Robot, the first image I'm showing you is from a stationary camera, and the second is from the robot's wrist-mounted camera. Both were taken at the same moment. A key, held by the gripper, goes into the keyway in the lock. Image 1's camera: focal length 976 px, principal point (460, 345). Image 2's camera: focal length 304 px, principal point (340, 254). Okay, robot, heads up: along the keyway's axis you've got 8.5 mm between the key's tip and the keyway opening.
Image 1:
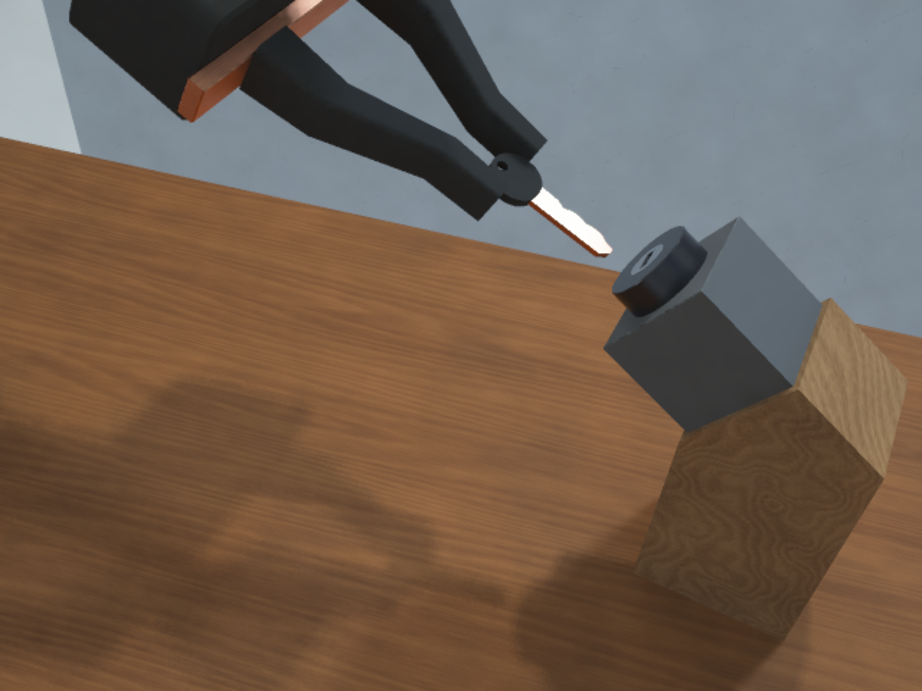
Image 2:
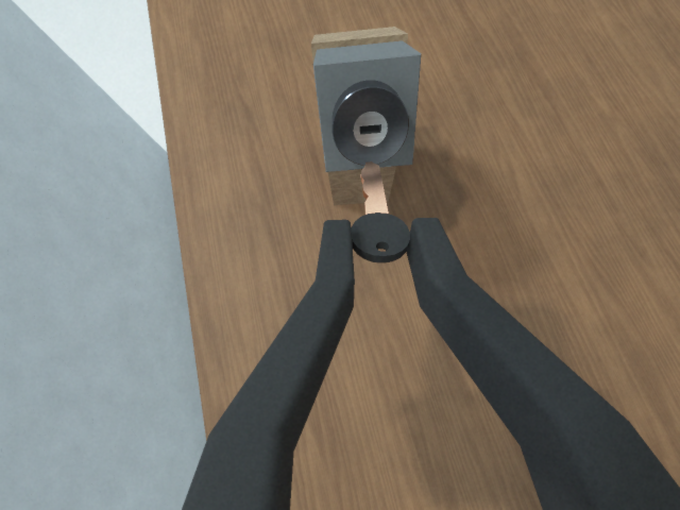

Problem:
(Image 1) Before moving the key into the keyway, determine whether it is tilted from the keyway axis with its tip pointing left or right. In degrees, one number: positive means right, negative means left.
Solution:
8
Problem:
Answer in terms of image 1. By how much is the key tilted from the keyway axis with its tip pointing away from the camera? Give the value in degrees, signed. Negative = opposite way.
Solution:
-7
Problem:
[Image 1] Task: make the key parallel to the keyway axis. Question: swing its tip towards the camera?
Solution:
no
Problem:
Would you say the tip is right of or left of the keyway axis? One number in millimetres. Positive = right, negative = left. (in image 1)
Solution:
-7.5
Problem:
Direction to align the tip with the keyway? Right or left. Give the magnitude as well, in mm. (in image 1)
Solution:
right, 7.5 mm
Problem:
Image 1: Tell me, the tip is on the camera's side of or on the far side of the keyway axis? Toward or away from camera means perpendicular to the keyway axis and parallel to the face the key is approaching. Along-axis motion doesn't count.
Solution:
far side
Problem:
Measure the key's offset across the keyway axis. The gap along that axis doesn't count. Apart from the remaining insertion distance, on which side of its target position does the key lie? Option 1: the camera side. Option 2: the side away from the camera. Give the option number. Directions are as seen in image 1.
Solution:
2
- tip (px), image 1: (608, 253)
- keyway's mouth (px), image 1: (646, 259)
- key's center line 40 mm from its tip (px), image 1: (514, 180)
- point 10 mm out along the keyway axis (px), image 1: (626, 238)
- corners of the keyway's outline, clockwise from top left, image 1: (647, 254), (654, 249), (646, 264), (639, 269)
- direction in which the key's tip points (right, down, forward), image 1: [0.79, 0.61, 0.03]
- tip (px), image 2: (368, 164)
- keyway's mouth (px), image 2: (370, 129)
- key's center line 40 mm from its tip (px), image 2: (379, 236)
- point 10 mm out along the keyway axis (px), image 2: (373, 138)
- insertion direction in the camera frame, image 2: [-0.02, -0.65, 0.76]
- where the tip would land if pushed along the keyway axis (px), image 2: (366, 156)
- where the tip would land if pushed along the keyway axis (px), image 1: (626, 271)
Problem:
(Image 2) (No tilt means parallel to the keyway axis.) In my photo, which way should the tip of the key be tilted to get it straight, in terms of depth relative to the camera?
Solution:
Away from the camera
